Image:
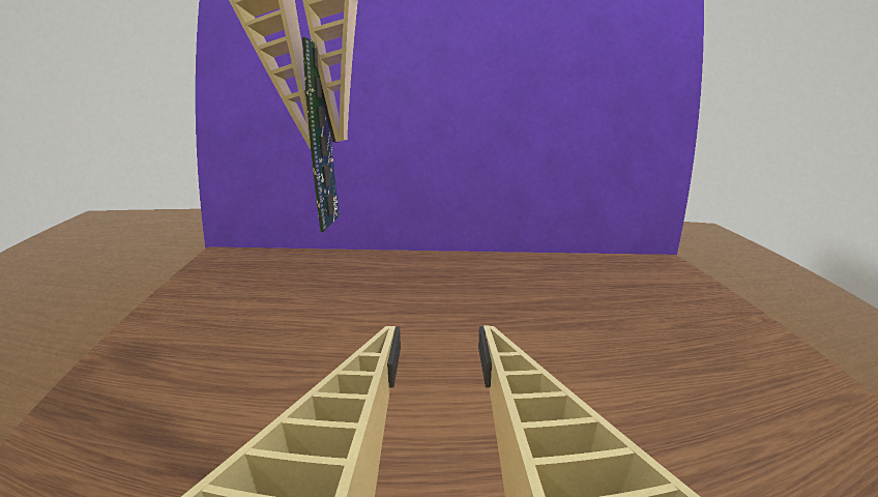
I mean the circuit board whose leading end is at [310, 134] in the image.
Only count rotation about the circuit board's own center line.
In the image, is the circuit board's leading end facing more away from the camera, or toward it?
Toward
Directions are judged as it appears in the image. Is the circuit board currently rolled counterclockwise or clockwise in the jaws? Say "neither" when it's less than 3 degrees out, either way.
Clockwise
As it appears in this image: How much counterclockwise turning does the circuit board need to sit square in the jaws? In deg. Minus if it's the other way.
8.8
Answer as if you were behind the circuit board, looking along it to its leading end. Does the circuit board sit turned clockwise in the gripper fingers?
No
